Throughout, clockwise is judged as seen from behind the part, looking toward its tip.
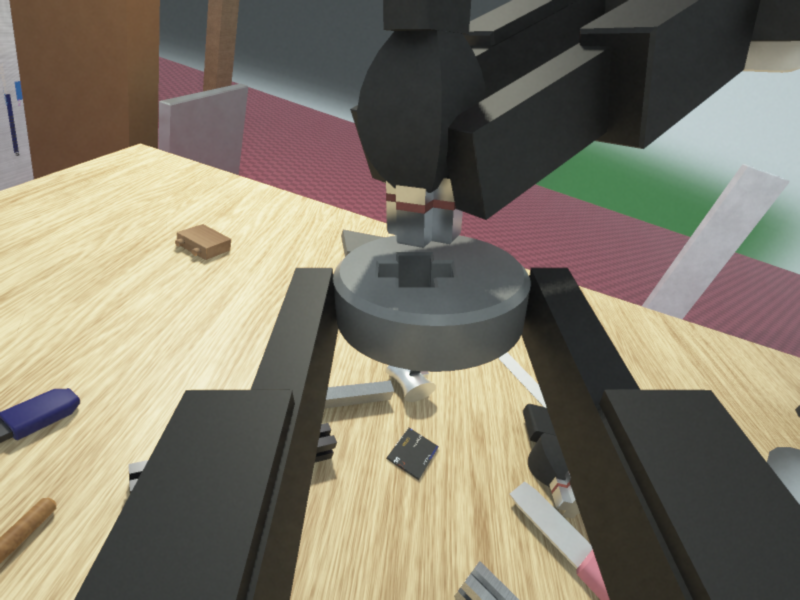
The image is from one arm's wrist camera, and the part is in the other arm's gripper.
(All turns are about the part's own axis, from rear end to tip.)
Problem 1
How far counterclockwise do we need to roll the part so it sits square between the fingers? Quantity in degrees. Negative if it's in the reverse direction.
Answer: -27
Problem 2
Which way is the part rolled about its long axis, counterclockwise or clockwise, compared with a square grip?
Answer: counterclockwise
